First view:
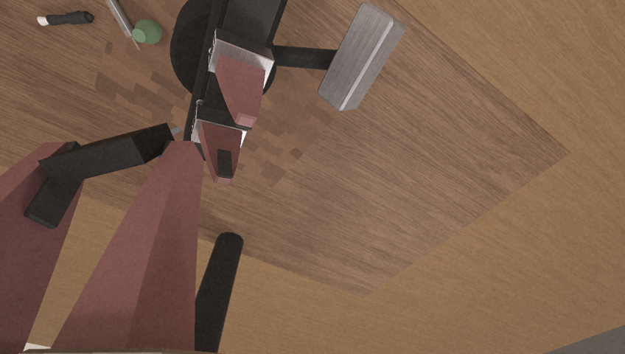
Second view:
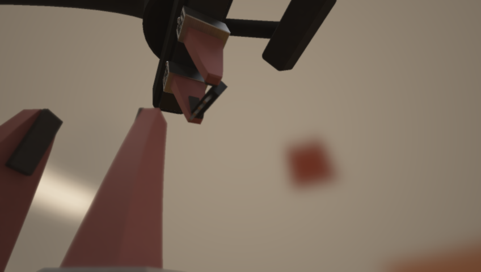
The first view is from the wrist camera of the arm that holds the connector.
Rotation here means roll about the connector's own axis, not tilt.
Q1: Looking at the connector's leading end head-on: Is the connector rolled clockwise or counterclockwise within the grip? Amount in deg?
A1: 14° clockwise
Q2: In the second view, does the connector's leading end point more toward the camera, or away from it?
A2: Toward
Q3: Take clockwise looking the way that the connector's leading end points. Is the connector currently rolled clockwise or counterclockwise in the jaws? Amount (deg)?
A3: 14° counterclockwise
